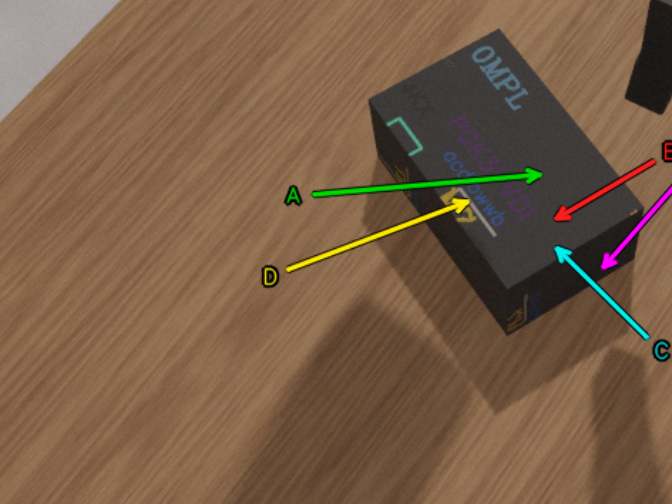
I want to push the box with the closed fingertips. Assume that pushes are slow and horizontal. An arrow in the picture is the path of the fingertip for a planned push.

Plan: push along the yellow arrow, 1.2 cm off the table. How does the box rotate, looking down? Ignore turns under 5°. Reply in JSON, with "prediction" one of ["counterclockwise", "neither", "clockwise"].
{"prediction": "neither"}
